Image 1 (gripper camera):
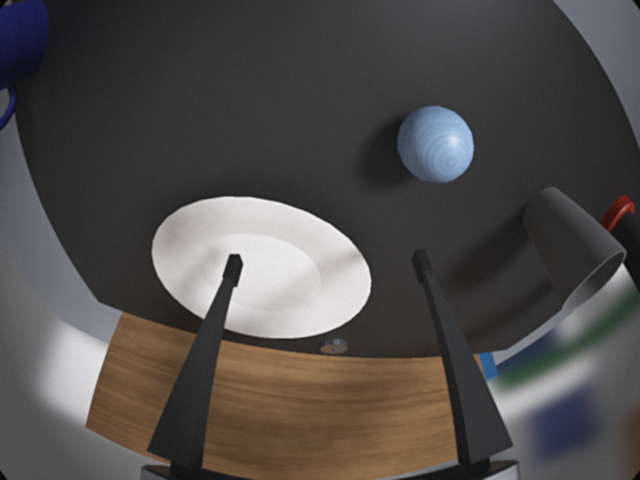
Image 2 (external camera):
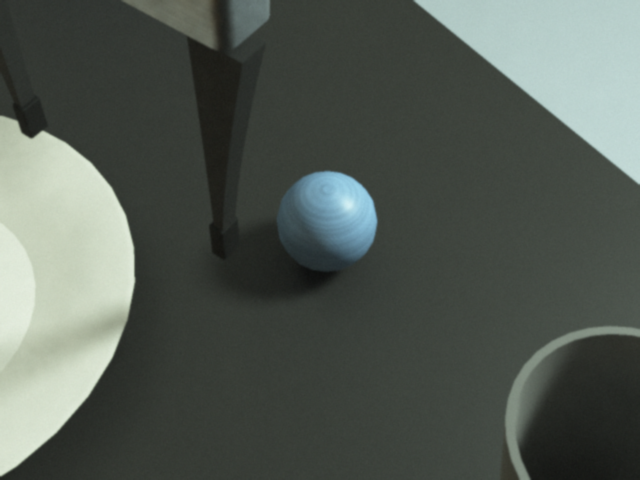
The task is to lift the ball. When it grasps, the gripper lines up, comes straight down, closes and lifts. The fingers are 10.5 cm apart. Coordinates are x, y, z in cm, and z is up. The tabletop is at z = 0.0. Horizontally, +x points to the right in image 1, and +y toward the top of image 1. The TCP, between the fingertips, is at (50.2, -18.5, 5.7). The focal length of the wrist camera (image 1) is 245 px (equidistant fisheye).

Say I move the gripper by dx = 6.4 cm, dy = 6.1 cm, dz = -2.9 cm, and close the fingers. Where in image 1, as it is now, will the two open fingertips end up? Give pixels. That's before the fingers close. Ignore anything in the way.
(350, 142) and (505, 156)

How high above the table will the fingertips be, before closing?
2.8 cm

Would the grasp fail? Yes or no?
No
